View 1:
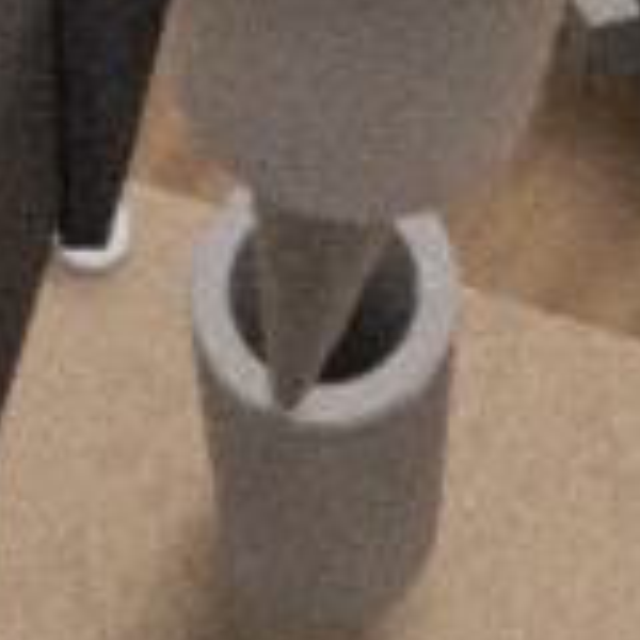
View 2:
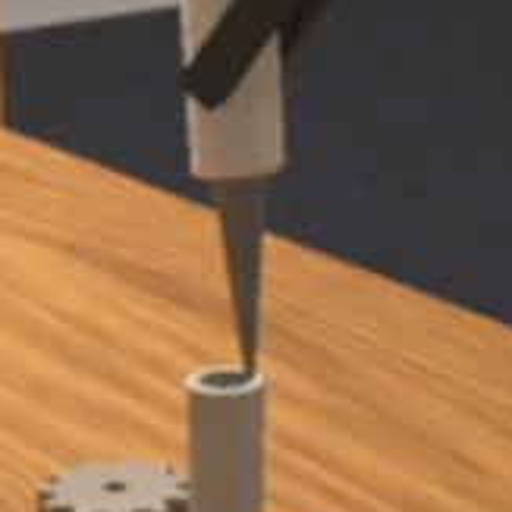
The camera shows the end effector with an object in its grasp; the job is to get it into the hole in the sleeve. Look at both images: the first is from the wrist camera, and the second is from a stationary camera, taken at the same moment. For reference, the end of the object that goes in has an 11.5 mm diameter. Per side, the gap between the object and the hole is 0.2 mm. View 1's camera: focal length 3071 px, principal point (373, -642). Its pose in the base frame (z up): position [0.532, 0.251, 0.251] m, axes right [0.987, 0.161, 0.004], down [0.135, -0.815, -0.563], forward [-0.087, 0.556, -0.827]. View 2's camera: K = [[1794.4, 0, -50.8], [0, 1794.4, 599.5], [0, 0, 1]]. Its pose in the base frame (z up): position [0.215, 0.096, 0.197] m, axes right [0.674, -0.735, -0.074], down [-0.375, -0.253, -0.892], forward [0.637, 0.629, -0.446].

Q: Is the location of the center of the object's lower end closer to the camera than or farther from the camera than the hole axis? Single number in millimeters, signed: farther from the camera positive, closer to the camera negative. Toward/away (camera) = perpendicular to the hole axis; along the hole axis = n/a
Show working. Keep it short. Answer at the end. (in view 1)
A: View 1: tip at (288, 390), hole at (323, 288)
View 2: tip at (249, 378), hole at (225, 379)
Let g be the gap along the axis, d the offset away from view 1's camera, and s the offset to the right in view 1
s ≈ -2.4 mm
In view 1 it looks -5.8 mm out along the axis: 0.3 g + 0.95 d + 0.02 s = -5.8
In view 2 it looks 0.1 mm out along the axis: 0.94 g + 0.13 d + 0.32 s = 0.1
Solving: g = 1.8 mm, d = -6.6 mm
Answer: -6.6

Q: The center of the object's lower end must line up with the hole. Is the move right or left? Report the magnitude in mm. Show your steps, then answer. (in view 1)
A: Tip at (288, 390), hole at (323, 288)
Gap along the axis ≈ 1.9 mm
Pushed straight in, it lands at (288, 399)
Its miss has a component of 39.8 px left
Scale that way ≈ 16.36 px/mm
Offset = 39.8 / 16.36 = 2.4 mm
Answer: 2.4 mm right

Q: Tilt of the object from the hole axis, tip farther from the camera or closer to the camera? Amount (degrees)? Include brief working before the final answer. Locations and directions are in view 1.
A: If it were straight, the object would be seen about 16° from end-on
It's seen about 22° from end-on
Its back end leans 22 - 16 = 6° farther from the camera, so its tip points closer to the camera
Answer: 6° closer

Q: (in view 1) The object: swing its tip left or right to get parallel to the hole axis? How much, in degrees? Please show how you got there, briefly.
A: Tip at (288, 390)
30 mm back along its center line: (330, 170)
If it were straight, that would be at (277, 226)
The difference has a component of 55.9 px right
At about 19.14 px/mm, that's 55.9 / 19.14 = 2.9 mm
Its back end leans asin(2.9 / 30) = 6° that way, so its tip points left
Answer: 6° right

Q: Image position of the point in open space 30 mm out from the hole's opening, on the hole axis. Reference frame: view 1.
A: (318, 113)

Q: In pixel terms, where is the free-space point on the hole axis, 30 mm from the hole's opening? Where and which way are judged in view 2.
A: (224, 243)

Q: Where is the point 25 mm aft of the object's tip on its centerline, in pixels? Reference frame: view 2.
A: (243, 260)

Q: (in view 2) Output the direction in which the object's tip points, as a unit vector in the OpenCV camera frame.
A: [0.11, 0.94, 0.32]

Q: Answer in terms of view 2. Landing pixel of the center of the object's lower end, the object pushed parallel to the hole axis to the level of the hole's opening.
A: (249, 386)
